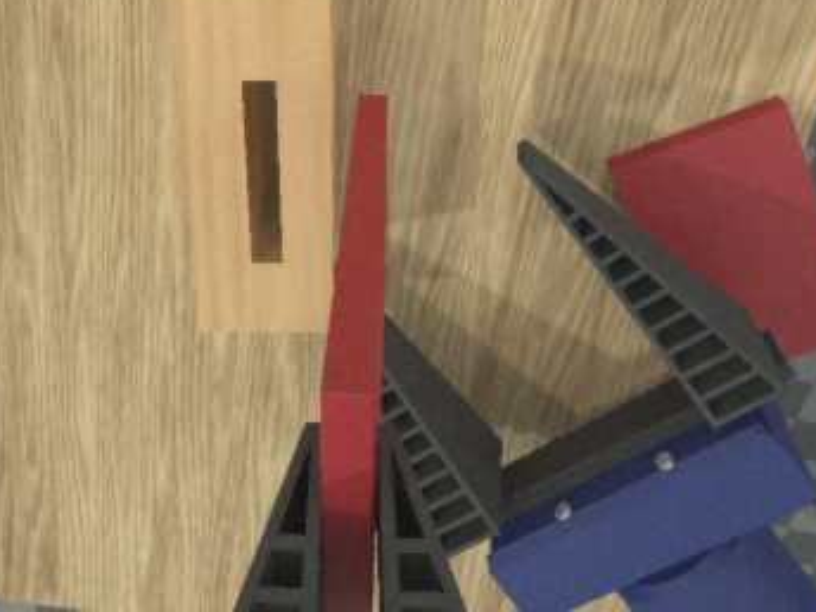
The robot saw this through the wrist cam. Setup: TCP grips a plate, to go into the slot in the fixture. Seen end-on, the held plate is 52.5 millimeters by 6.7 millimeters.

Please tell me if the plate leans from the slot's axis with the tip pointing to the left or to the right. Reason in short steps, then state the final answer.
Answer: Tip at (372, 196)
50 mm back along its center line: (362, 339)
If it were straight, that would be at (378, 356)
The difference has a component of 18.1 px to the left
At about 5.57 px/mm, that's 18.1 / 5.57 = 3.2 mm
Its back end leans asin(3.2 / 50) = 4° that way, so its tip points to the right
Final answer: right
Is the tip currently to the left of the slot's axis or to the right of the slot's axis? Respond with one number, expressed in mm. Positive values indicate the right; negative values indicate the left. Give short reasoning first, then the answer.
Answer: Tip at (372, 196), slot at (263, 176)
Gap along the axis ≈ 14.2 mm
Pushed straight in, it lands at (370, 164)
Its miss has a component of 106.7 px to the right
Scale that way ≈ 3.96 px/mm
Offset = 106.7 / 3.96 = 26.9 mm
Final answer: 26.9
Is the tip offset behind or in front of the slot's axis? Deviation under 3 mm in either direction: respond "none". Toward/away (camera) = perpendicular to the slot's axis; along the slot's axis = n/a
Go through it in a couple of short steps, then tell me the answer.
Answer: Tip at (372, 196), slot at (263, 176)
Gap along the axis ≈ 14.2 mm
Pushed straight in, it lands at (370, 164)
Its miss has a component of 20.0 px toward the viewer
Scale that way ≈ 3.38 px/mm
Offset = 20.0 / 3.38 = 5.9 mm
Final answer: in front
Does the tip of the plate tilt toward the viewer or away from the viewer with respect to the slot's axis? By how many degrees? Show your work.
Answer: Tip at (372, 196)
50 mm back along its center line: (362, 339)
If it were straight, that would be at (378, 356)
The difference has a component of 15.0 px toward the viewer
At about 4.32 px/mm, that's 15.0 / 4.32 = 3.5 mm
Its back end leans asin(3.5 / 50) = 4° that way, so its tip points away from the viewer
Final answer: away, 4°
